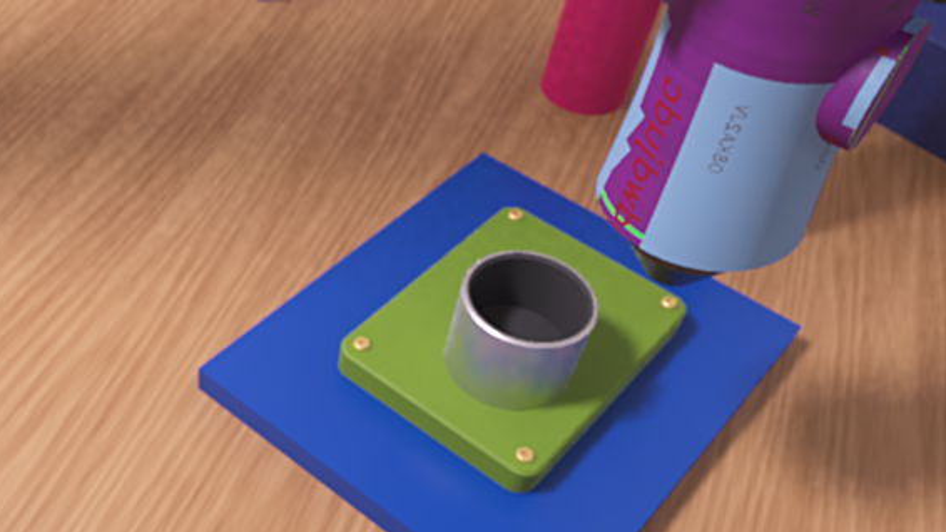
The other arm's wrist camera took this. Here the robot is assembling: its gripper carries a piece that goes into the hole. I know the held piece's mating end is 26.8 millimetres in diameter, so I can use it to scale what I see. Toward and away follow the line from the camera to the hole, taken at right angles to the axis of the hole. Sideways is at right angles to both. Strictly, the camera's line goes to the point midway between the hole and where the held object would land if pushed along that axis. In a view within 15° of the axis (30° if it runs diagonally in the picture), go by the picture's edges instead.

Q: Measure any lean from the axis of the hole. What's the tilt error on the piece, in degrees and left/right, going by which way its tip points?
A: 3° right
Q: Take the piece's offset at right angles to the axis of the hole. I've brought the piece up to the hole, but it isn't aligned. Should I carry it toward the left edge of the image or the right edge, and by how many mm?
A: The left edge, 26.9 mm
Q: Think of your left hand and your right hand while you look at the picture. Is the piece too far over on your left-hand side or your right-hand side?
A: It's too far over on the right-hand side.
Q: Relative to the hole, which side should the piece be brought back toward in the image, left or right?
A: Left
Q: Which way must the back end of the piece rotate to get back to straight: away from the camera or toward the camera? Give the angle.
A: Away from the camera, 2°
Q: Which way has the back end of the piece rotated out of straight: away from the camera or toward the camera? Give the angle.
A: Toward the camera, 2°
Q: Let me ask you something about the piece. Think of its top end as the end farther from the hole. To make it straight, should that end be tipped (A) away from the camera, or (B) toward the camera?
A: A
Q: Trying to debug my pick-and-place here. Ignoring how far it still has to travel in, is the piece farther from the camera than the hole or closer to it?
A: Closer
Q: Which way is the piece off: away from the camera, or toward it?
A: toward
